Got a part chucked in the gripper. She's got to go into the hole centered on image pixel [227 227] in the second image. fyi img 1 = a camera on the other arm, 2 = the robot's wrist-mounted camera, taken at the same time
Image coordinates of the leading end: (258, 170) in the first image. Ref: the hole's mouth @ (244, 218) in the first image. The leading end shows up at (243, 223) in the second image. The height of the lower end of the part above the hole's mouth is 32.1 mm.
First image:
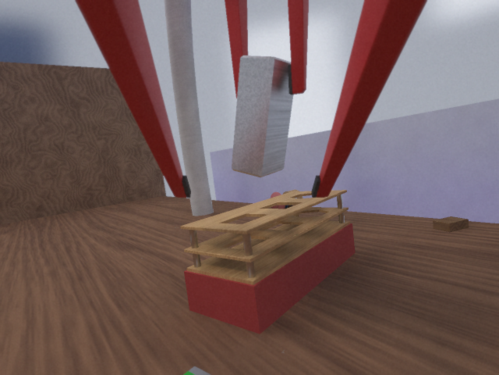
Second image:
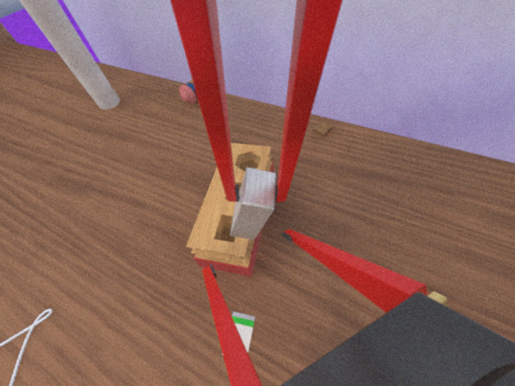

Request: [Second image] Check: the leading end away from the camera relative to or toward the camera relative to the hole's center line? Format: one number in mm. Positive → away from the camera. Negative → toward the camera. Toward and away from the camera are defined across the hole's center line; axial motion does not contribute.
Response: -18.1

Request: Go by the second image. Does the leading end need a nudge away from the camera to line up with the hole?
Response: yes

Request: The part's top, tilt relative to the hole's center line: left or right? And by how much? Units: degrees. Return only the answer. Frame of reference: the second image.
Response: right, 14°

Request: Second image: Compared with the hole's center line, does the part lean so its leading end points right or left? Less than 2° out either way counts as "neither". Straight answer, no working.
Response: left

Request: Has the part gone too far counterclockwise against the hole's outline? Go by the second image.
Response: Yes

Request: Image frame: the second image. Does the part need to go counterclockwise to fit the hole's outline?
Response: No

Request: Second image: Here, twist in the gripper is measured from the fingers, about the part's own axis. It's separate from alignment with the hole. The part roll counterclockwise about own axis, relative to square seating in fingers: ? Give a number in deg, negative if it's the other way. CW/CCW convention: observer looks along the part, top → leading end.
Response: -5

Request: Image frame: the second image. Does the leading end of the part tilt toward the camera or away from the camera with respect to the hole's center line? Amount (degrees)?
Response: away, 10°

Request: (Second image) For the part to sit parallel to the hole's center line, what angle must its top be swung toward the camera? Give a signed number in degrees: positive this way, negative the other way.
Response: -10

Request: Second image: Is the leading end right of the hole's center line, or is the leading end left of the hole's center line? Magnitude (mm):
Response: right, 15.8 mm

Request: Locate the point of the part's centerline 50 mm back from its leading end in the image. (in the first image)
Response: (267, 84)

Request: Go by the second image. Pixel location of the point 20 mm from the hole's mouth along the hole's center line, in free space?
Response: (223, 218)

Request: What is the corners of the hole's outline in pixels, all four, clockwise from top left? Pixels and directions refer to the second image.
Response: (221, 214), (241, 217), (233, 242), (213, 239)

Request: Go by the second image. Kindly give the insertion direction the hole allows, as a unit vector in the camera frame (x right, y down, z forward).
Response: [0.08, 0.57, 0.82]

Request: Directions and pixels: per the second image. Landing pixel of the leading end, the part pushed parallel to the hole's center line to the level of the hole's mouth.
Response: (247, 238)

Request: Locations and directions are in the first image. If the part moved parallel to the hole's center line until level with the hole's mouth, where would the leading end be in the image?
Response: (264, 222)

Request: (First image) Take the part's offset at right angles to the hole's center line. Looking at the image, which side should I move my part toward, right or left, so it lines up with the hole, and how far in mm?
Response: Left, 12.9 mm

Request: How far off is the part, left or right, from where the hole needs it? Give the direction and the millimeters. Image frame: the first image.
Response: 12.9 mm right
